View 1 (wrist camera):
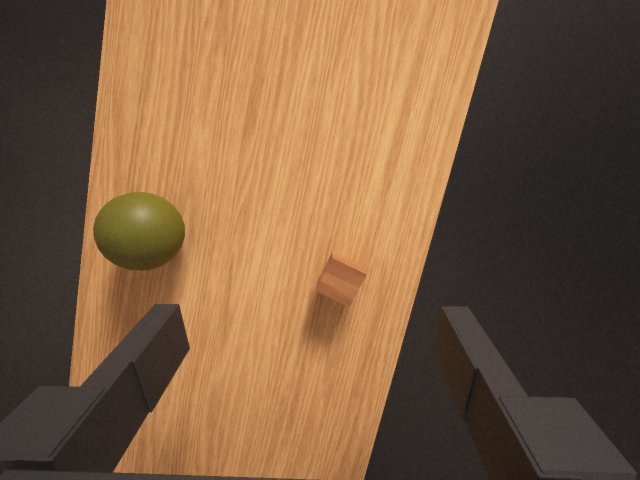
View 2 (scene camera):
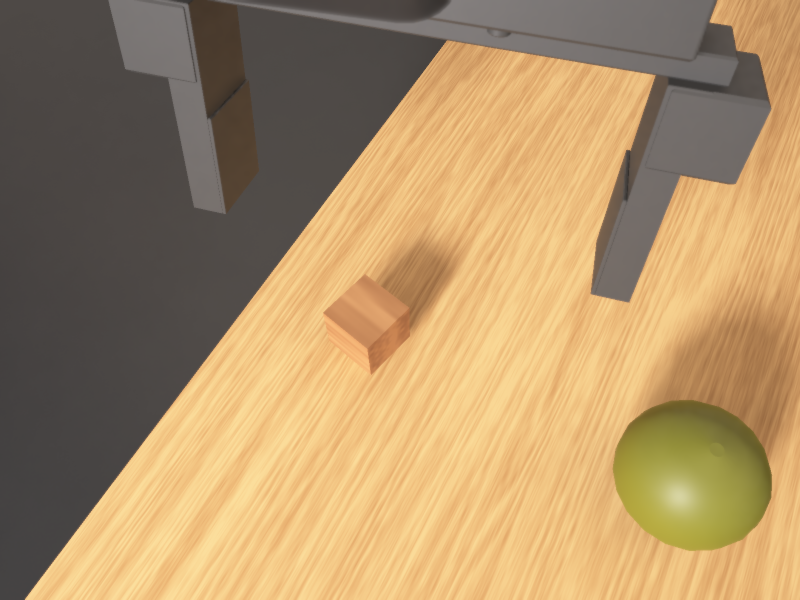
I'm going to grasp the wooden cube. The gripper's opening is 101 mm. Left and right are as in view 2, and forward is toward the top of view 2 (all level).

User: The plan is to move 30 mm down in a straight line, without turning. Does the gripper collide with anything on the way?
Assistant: No.
